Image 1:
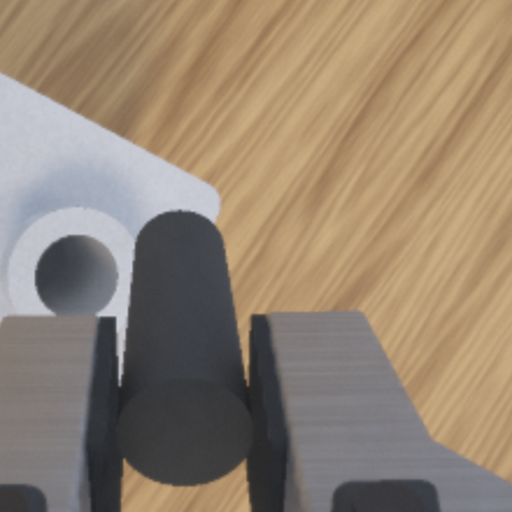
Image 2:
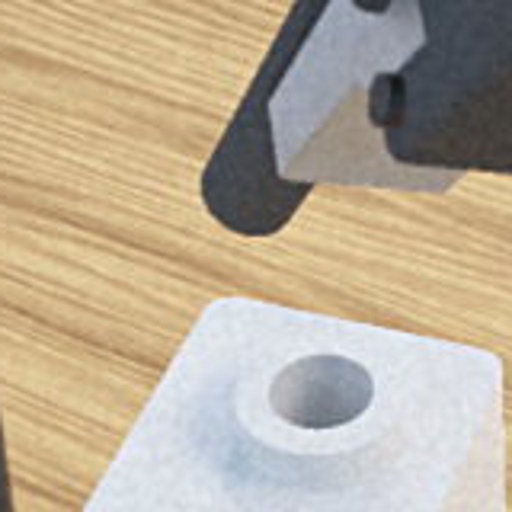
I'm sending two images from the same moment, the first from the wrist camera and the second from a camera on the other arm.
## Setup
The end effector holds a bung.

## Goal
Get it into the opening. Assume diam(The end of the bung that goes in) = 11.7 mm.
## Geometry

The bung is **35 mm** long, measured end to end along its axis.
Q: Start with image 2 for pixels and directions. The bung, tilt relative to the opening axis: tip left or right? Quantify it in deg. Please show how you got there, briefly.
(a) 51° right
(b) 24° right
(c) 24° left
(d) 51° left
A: Tip at (247, 194)
10 mm back along its center line: (278, 144)
If it were straight, that would be at (238, 122)
The difference has a component of 37.4 px right
At about 9.46 px/mm, that's 37.4 / 9.46 = 4.0 mm
Its rear end leans asin(4.0 / 10) = 24° that way, so its tip points left
=> c

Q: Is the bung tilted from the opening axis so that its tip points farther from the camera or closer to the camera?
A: farther

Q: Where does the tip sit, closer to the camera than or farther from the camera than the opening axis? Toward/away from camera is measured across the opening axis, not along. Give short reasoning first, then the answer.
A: Image 2: tip at (247, 194), opening at (321, 391)
Image 1: tip at (179, 250), opening at (77, 277)
Let g be the gap along the axis, d the offset away from image 2's camera, and s the offset to the right in image 2
s ≈ -5.7 mm
In image 2 it looks 22.2 mm out along the axis: 0.71 g + 0.71 d + 0.01 s = 22.2
In image 1 it looks 9.9 mm out along the axis: 0.26 g + 0.87 d + 0.42 s = 9.9
Solving: g = 24.6 mm, d = 6.8 mm
=> farther

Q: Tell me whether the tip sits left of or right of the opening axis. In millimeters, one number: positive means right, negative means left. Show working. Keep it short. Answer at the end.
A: Tip at (247, 194), opening at (321, 391)
Gap along the axis ≈ 24.8 mm
Pushed straight in, it lands at (267, 356)
Its miss has a component of 49.5 px left
Scale that way ≈ 8.62 px/mm
Offset = 49.5 / 8.62 = 5.7 mm
=> -5.7
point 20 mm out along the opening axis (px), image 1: (115, 294)
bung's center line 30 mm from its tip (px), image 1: (183, 401)
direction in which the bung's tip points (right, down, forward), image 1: [0.00, -0.52, 0.86]
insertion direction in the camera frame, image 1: [-0.32, -0.13, 0.94]
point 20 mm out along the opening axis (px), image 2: (308, 261)
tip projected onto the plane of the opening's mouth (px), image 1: (122, 236)

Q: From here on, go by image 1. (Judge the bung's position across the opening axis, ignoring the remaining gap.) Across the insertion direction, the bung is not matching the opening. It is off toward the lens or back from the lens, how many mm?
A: Back from the lens, 4.4 mm.

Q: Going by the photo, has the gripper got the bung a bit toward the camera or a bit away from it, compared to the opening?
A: A bit away from the camera, 4.4 mm.
